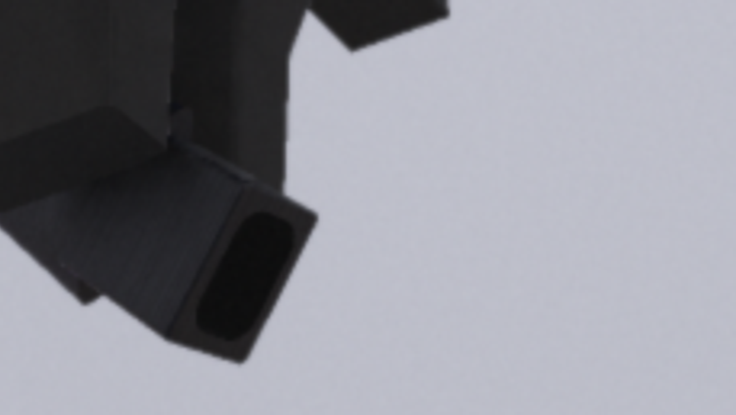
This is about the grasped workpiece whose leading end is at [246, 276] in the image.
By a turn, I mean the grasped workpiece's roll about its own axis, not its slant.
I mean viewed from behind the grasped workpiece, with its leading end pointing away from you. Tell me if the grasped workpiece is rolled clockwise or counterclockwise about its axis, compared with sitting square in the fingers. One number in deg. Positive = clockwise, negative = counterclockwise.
10.1

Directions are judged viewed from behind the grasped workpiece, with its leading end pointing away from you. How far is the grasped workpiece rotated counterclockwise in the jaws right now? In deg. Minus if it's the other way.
-10.1
